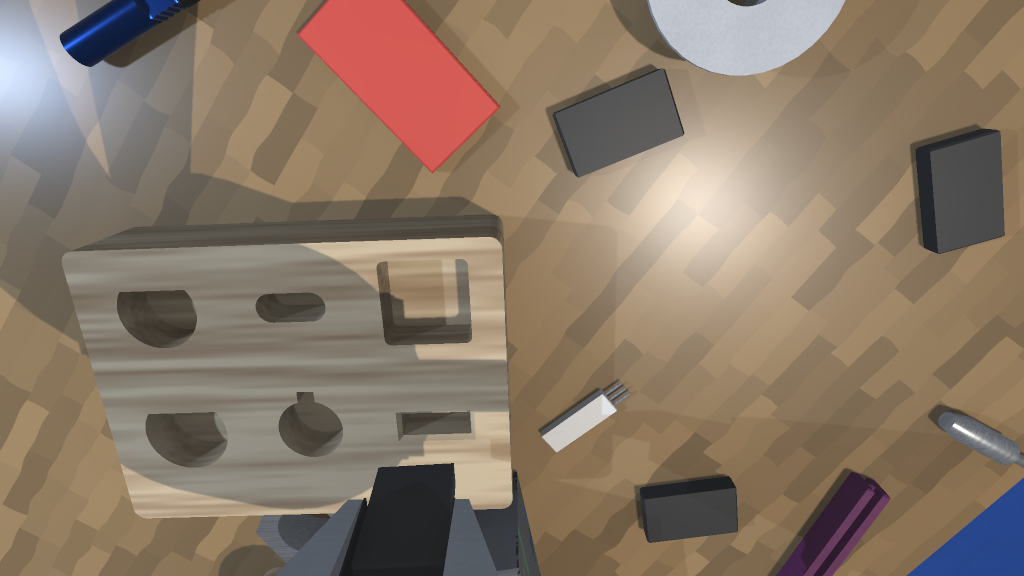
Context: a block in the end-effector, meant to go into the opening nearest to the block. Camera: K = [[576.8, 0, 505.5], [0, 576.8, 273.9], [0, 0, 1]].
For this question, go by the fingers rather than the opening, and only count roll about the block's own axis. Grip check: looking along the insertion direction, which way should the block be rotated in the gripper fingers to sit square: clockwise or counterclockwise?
Clockwise

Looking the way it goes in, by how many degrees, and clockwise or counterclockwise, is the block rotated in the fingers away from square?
It's rotated 2° counterclockwise away from square.

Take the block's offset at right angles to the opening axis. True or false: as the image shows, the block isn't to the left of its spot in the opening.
False

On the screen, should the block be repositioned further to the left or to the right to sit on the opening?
It should be repositioned further to the right.

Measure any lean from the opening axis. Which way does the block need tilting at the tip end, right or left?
Right

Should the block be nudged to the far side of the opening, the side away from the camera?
No

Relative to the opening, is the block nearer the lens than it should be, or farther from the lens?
Farther

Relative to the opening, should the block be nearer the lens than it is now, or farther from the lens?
Nearer
